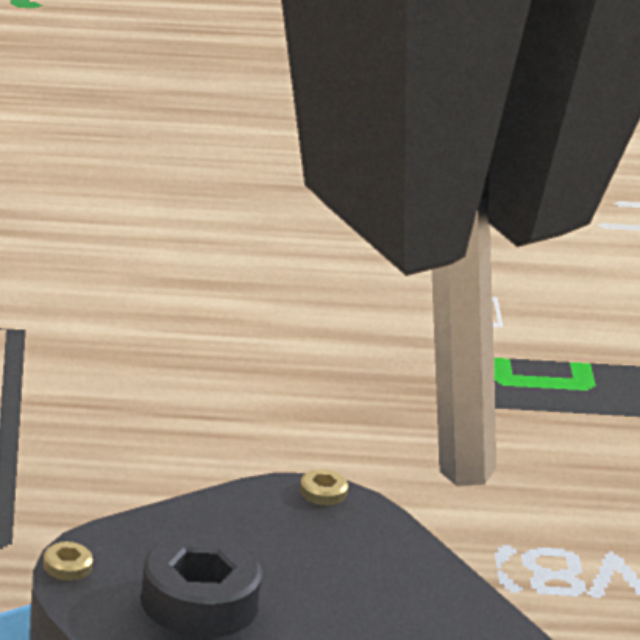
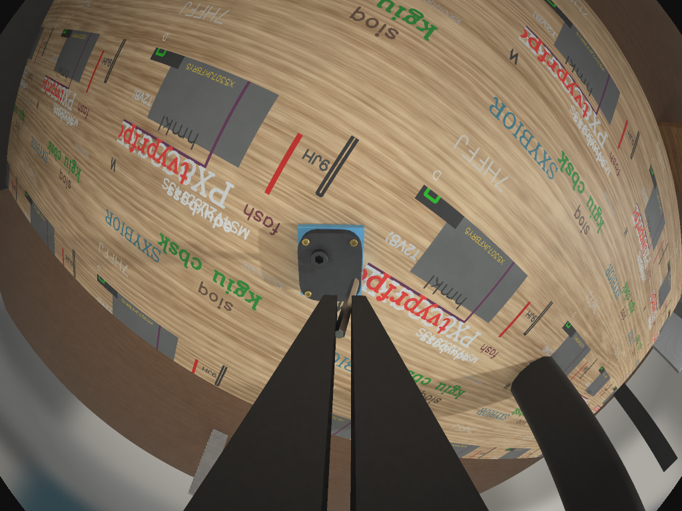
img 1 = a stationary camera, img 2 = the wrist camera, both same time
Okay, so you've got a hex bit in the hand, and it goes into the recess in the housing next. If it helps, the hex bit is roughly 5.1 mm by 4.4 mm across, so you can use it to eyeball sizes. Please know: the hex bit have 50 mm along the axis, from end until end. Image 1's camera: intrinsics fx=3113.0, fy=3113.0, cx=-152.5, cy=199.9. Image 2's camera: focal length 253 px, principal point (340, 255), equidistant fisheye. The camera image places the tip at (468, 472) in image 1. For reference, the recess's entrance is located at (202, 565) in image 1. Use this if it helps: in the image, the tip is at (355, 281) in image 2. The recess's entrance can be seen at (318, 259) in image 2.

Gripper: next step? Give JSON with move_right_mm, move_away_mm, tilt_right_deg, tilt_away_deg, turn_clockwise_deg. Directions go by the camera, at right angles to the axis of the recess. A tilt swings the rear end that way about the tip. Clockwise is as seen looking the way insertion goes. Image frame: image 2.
{"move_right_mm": -22.4, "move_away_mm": -7.4, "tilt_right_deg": 9, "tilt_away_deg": 0, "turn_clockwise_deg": 0}
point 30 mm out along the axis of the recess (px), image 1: (228, 282)
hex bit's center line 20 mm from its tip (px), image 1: (462, 291)
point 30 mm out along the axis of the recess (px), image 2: (312, 283)
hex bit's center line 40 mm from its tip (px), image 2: (343, 320)
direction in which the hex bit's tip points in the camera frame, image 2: [0.18, -0.34, 0.92]
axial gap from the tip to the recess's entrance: 0.0095 m
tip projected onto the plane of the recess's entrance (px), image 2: (354, 274)
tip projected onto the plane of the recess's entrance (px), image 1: (456, 558)
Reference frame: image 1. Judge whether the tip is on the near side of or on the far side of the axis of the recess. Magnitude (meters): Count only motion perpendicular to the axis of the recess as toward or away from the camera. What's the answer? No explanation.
far side, 0.0063 m
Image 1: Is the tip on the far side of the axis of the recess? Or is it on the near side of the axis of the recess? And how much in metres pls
far side, 0.0063 m
